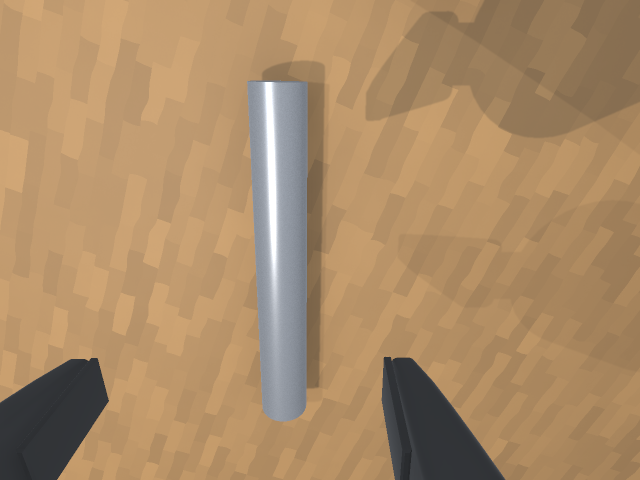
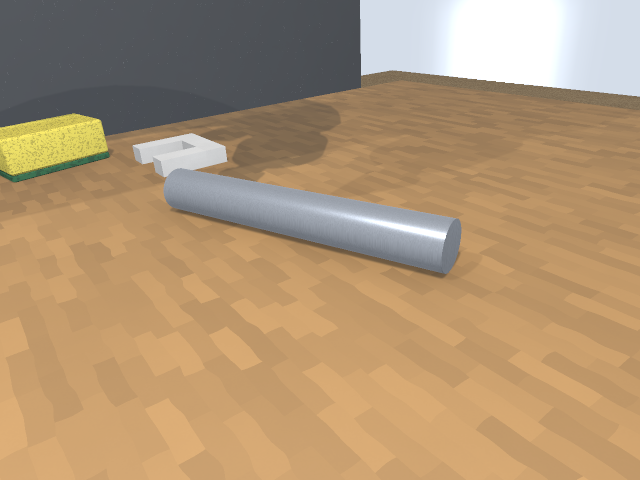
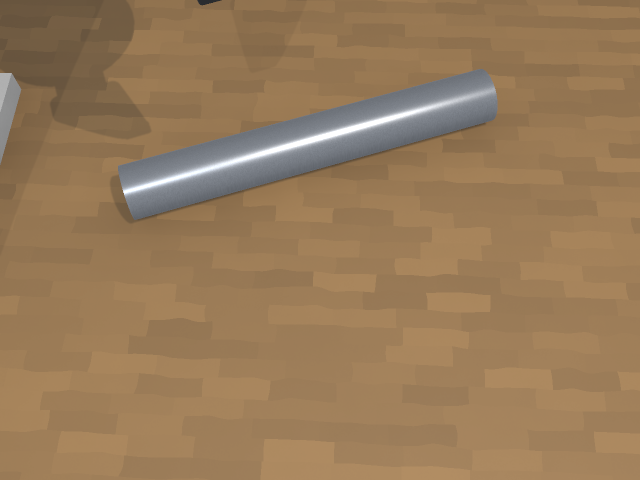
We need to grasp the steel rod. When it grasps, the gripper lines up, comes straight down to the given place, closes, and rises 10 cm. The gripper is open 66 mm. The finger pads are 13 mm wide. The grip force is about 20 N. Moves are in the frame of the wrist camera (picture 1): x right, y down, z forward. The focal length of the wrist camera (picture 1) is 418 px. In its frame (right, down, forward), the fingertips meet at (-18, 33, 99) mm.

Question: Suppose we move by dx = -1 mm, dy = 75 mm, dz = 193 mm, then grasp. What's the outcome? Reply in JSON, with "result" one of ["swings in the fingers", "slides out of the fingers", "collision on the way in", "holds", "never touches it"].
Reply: {"result": "swings in the fingers"}
